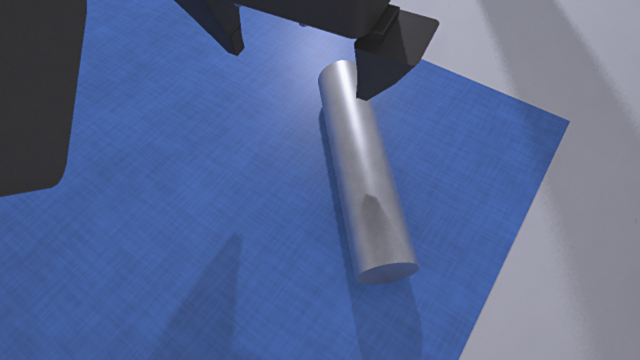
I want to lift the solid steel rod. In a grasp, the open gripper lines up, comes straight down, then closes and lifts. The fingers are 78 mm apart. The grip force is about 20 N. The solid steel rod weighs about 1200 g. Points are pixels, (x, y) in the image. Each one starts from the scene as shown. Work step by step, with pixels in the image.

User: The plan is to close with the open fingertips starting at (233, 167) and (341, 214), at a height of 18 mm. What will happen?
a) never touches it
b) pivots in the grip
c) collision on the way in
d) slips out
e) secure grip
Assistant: Way in: a finger hits the solid steel rod at (354, 203).
Answer: c

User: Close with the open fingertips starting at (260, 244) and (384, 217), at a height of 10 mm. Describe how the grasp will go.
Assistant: Way in: a finger hits the solid steel rod at (388, 193).
Answer: A finger hits the solid steel rod on the way in.
